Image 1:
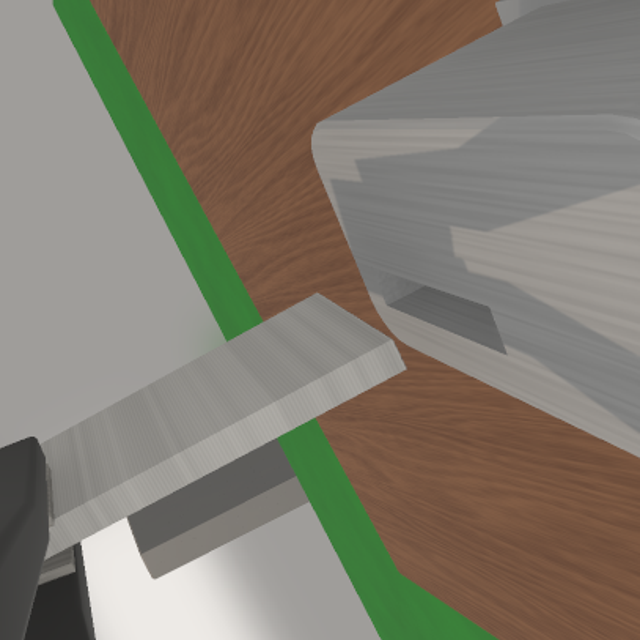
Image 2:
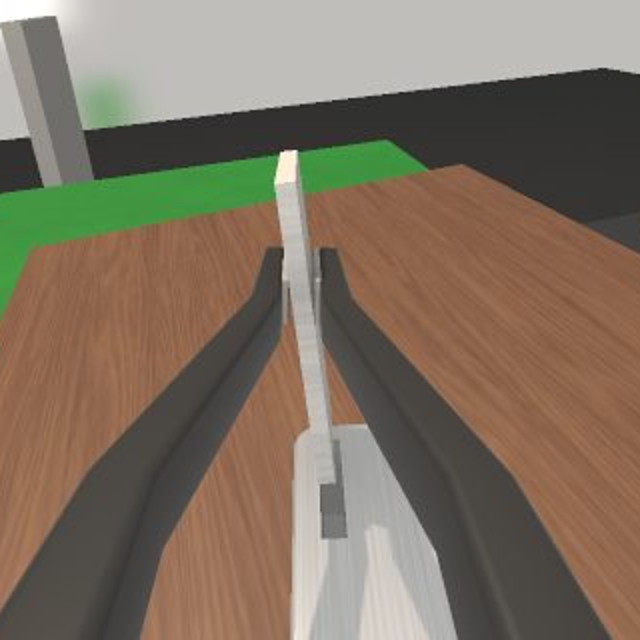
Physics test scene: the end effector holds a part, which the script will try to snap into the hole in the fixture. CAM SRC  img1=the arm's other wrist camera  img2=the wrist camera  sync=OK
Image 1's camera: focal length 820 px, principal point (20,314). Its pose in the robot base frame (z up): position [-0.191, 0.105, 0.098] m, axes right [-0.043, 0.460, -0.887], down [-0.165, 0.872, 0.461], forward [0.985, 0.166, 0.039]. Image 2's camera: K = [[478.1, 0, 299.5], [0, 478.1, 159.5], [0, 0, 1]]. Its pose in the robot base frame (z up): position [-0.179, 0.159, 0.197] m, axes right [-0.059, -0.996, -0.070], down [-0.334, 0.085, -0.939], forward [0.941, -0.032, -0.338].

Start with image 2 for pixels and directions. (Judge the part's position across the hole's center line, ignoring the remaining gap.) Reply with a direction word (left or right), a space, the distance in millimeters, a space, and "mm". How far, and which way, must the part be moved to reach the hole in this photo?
right 1.1 mm

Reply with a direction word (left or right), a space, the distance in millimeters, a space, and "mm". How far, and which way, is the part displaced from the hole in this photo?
left 1.1 mm

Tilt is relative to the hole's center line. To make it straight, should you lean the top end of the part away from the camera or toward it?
toward

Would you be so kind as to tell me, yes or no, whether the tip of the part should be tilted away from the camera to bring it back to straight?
Yes

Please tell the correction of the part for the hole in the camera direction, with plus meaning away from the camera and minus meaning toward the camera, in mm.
-8.1 mm

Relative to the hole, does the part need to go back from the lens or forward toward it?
Forward toward the lens, 8.1 mm.
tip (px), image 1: (358,326)
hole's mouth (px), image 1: (431,306)
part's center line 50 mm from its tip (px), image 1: (90,470)
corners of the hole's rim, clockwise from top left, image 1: (370,267), (489,306), (507,355), (386,305)
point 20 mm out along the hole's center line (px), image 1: (313,366)
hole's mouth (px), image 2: (331,484)
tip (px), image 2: (325,442)
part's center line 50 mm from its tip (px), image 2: (307,311)
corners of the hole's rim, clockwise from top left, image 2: (317,440), (339,439), (347,538), (321,539)
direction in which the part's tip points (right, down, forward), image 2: [0.12, 0.95, 0.27]
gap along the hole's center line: 8.6 mm
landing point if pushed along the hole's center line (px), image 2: (326,461)
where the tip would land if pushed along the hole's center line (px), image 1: (405,302)

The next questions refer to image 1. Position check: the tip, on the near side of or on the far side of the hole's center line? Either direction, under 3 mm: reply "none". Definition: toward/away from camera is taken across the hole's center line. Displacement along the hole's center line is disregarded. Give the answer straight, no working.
far side

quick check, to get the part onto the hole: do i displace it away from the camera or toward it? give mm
toward the camera, 7.8 mm
